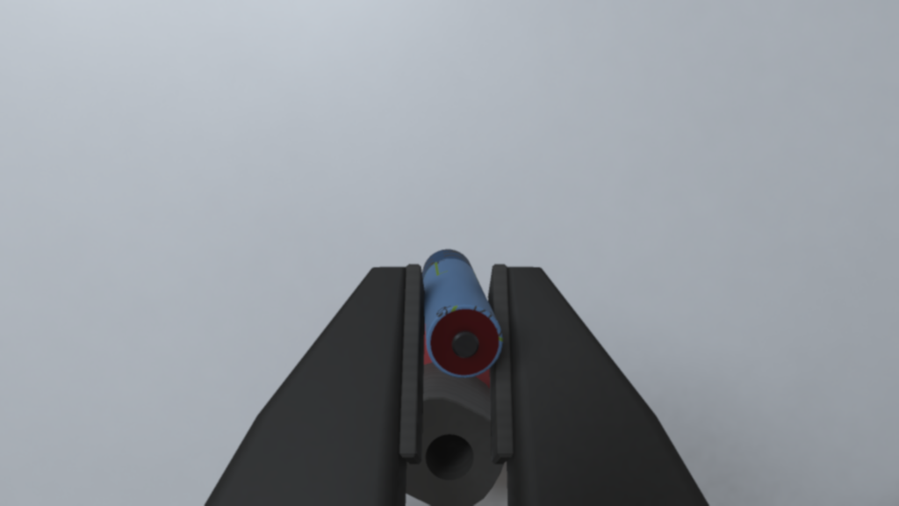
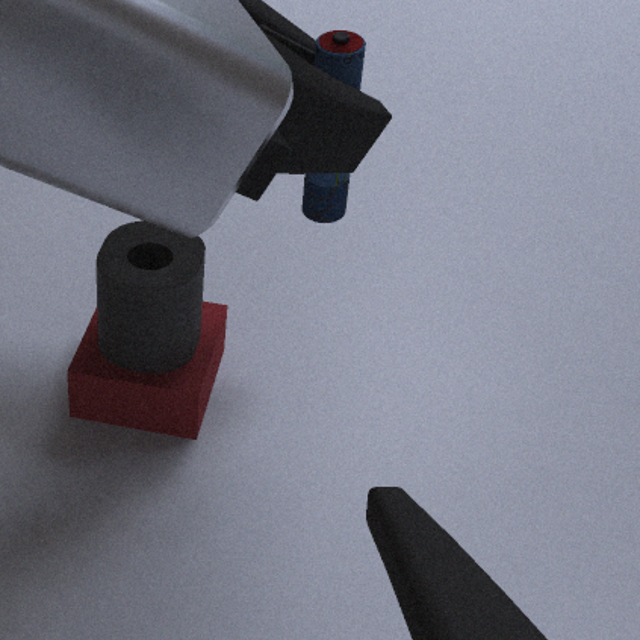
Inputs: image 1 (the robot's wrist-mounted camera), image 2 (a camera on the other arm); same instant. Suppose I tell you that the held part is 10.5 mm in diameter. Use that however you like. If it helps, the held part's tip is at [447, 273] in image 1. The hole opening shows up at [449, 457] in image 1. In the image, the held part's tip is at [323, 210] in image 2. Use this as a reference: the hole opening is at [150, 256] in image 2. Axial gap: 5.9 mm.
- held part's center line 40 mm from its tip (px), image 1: [462, 333]
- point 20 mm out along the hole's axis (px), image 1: [450, 504]
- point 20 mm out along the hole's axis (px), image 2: [151, 183]
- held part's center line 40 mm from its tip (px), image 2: [339, 58]
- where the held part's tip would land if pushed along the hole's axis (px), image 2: [320, 231]
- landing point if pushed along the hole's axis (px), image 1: [447, 269]
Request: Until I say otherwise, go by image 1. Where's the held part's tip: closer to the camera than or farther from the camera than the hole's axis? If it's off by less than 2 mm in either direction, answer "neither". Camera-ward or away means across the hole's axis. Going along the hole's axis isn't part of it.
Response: closer
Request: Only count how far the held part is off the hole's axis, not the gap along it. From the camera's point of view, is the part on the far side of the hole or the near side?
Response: The near side
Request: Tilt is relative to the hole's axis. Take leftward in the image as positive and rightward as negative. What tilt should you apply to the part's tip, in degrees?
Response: -3°
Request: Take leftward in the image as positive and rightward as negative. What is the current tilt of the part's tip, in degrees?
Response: 3°
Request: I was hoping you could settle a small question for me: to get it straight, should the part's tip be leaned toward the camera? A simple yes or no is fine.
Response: No
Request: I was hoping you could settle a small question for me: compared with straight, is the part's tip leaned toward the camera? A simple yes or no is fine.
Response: Yes
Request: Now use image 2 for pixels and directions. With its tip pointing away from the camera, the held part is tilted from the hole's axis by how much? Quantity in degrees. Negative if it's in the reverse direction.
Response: 4
